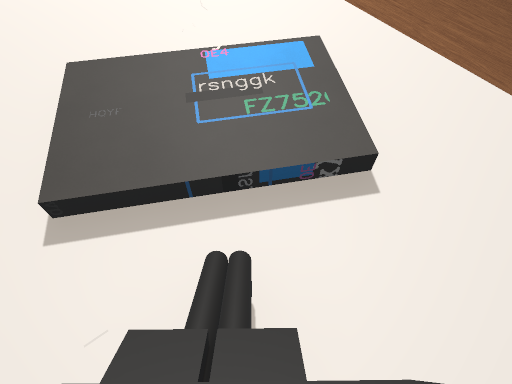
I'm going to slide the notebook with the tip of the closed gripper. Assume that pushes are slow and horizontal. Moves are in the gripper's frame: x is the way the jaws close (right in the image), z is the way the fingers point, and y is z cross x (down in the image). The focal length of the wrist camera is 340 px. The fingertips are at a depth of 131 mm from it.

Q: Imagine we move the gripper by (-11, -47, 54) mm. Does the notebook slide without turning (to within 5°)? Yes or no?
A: Yes
